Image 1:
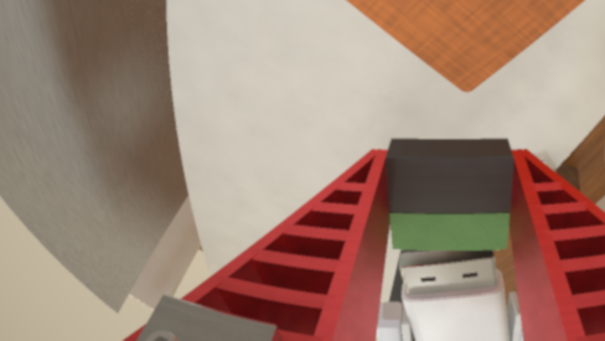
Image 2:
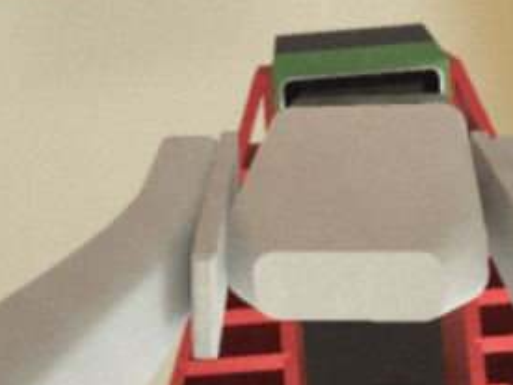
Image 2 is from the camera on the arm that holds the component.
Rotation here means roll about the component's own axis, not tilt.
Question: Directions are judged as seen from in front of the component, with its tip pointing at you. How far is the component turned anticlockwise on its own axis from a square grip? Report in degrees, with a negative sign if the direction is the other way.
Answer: -4.3
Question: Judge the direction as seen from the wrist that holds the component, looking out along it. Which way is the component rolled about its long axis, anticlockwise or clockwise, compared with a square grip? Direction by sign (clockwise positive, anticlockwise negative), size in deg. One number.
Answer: -4.3
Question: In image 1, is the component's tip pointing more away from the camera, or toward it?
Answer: Toward
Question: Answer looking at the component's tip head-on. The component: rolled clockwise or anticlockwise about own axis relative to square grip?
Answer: Clockwise
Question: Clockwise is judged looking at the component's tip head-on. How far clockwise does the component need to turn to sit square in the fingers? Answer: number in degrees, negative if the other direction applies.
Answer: -4.3
